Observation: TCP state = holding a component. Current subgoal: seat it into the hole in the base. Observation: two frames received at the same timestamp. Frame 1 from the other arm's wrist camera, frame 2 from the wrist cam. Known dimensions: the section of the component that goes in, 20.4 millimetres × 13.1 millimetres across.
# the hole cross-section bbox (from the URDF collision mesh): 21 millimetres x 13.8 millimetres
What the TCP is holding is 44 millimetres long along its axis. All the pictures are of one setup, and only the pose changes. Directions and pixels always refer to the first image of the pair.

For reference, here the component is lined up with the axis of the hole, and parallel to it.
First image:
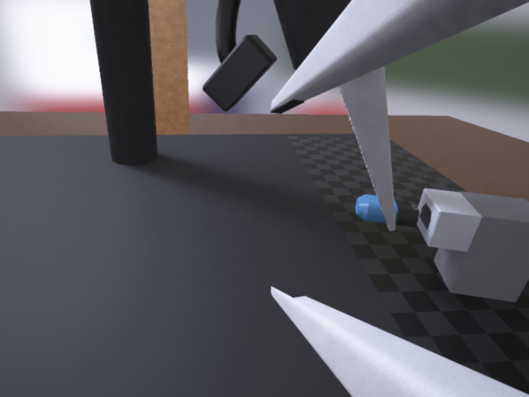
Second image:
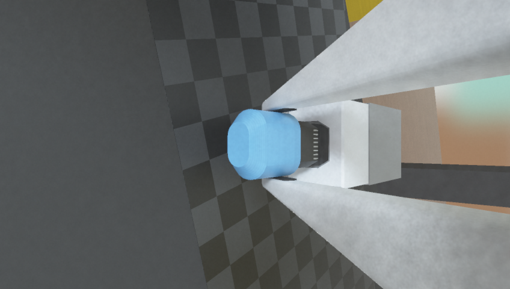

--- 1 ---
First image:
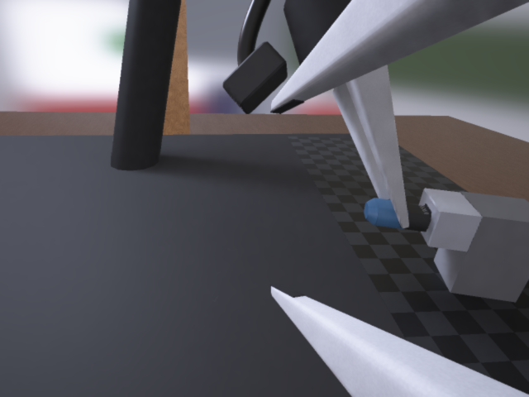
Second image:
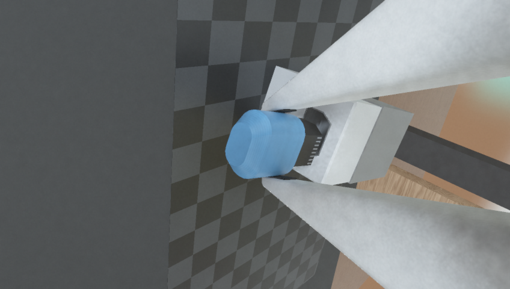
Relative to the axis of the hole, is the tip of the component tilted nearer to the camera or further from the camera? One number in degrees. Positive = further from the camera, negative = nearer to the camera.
0

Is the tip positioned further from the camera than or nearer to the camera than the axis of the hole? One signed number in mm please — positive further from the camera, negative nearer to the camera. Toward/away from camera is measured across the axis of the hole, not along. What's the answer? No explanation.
-5
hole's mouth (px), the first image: [425, 215]

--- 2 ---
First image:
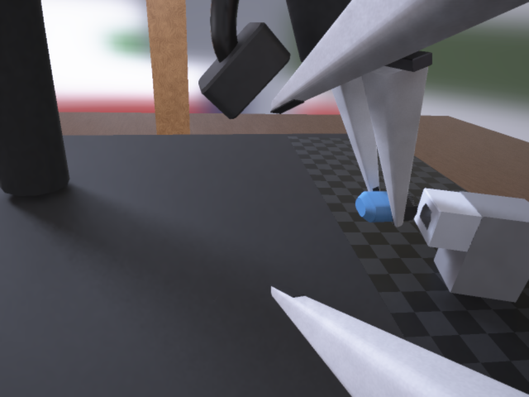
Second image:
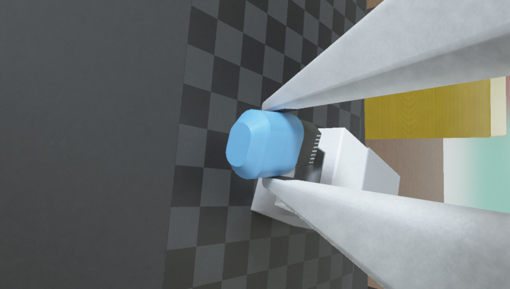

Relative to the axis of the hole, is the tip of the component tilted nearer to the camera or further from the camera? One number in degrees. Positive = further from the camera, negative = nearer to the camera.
20

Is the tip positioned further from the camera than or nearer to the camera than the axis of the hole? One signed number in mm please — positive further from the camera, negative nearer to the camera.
5
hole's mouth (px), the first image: [425, 215]

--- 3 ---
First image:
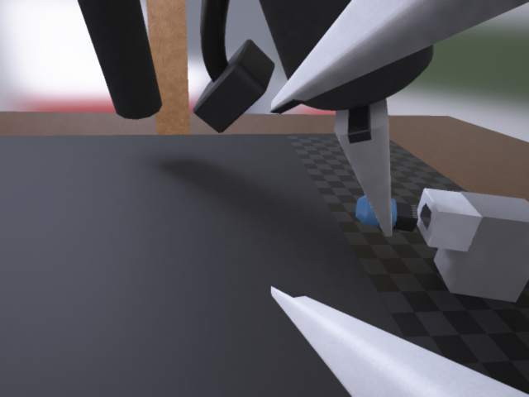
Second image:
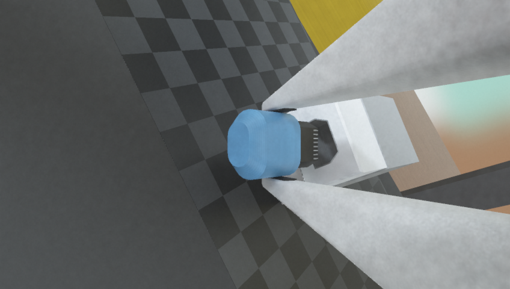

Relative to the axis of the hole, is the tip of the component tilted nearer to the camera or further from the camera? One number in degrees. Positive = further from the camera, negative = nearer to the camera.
0

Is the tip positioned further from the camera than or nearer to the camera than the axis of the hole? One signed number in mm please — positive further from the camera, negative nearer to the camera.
1
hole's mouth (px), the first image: [425, 215]
